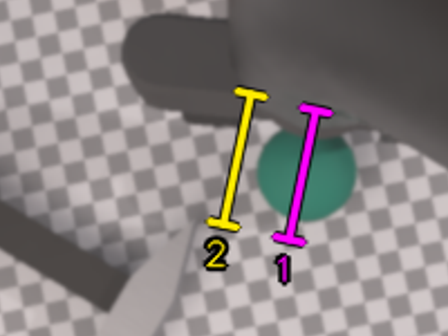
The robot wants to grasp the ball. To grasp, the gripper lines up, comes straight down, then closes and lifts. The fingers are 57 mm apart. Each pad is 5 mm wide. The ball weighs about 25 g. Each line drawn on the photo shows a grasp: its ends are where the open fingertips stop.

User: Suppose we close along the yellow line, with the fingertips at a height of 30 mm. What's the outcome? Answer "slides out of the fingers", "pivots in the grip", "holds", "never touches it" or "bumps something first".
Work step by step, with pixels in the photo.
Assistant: Open fingertips: [223, 224] and [251, 94]
Way in: clear.
Between the pads: nothing. They close 8 mm to the side of it.
Answer: never touches it
